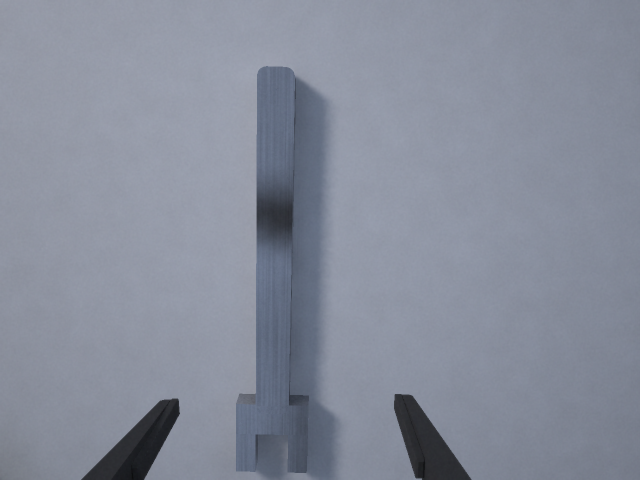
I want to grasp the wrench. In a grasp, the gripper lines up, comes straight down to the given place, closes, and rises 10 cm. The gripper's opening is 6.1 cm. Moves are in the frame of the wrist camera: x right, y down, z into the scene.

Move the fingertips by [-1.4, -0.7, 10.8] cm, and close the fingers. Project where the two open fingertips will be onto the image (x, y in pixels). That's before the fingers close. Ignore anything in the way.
[218, 314] and [332, 312]

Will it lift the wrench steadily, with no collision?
No.

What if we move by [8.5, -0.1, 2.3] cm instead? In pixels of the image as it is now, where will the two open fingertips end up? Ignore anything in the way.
[454, 377] and [635, 373]

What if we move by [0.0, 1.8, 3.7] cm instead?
[212, 416] and [376, 413]

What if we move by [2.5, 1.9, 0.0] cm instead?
[268, 473] and [482, 468]

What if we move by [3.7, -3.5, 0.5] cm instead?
[309, 281] and [515, 277]

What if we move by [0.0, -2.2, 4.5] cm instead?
[217, 304] and [374, 301]

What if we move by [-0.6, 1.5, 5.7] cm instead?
[210, 389] and [356, 386]

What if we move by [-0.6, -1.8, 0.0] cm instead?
[157, 342] and [372, 337]

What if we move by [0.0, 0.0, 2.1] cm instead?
[200, 381] and [383, 377]
